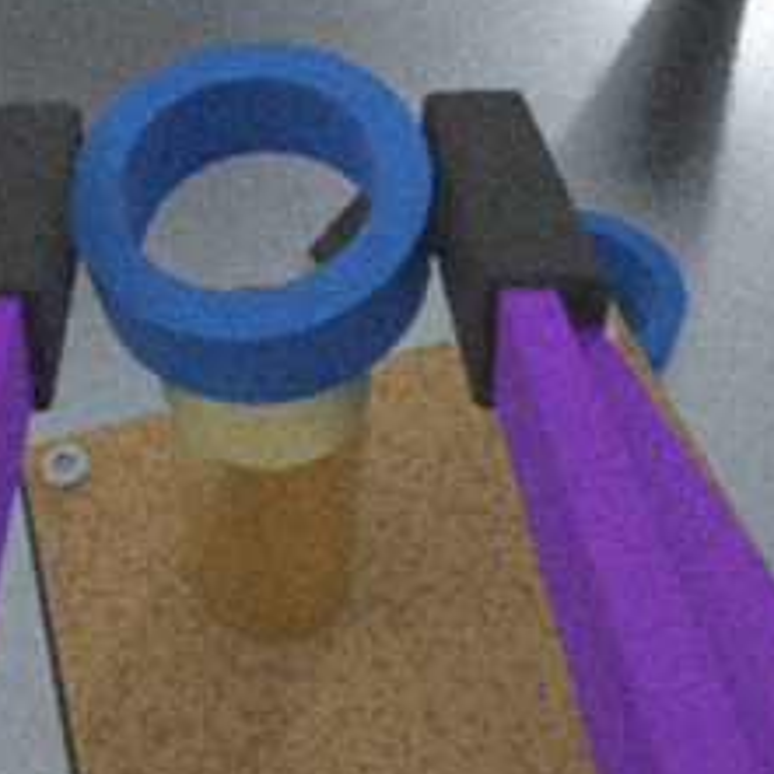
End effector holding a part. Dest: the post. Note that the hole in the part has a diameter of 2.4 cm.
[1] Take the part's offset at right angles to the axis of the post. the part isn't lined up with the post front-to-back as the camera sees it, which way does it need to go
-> forward, toward the camera
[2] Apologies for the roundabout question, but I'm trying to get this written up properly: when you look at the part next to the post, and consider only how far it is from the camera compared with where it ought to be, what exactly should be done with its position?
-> Move it closer to the camera
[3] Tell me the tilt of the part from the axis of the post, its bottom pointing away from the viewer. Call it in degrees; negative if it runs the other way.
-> 4
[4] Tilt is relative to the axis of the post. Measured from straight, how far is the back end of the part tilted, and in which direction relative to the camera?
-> 4°, toward the camera
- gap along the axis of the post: 13 mm
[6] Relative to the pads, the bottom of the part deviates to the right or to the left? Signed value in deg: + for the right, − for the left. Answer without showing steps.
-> 6
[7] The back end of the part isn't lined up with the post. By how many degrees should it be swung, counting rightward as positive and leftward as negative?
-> +6°
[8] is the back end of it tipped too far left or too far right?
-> left
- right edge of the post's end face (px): [370, 371]
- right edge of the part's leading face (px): [432, 238]
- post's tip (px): [264, 371]
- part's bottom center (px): [260, 250]
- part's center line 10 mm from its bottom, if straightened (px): [258, 185]
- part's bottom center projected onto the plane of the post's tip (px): [262, 324]
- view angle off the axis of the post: 32°
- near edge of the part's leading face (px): [266, 406]
